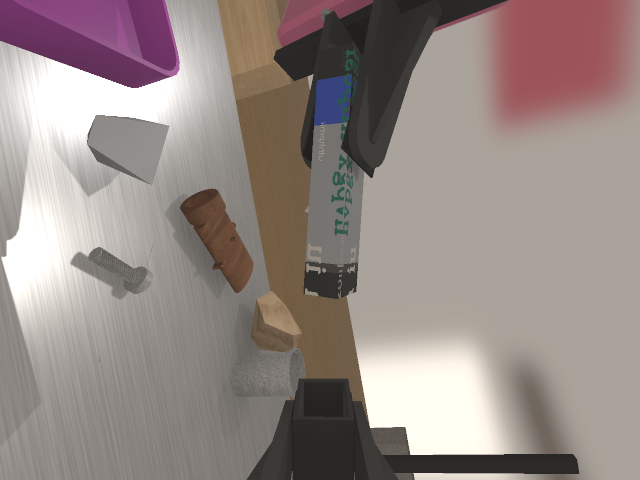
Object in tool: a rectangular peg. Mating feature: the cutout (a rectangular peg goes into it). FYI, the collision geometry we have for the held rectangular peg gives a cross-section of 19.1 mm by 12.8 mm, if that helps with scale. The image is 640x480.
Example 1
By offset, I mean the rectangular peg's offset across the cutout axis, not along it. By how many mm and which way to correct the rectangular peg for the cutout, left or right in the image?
2.6 mm left
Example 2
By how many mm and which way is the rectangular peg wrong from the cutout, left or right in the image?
2.6 mm right
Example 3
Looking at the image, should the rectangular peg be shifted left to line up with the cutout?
Yes
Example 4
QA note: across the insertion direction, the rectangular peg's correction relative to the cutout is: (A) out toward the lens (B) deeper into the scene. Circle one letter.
A
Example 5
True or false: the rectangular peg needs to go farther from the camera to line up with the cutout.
False
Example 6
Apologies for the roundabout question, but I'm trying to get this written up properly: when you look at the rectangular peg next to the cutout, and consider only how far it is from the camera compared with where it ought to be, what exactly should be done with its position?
Move it closer to the camera
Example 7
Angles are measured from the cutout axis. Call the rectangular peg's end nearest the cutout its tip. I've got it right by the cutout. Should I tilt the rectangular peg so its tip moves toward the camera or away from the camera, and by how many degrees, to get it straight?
Tip away from the camera, 4°
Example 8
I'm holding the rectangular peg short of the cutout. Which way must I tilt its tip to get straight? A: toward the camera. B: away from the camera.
B
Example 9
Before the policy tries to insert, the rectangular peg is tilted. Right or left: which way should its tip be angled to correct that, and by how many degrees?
Right, 3 degrees
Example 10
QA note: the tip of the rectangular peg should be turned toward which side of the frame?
Right
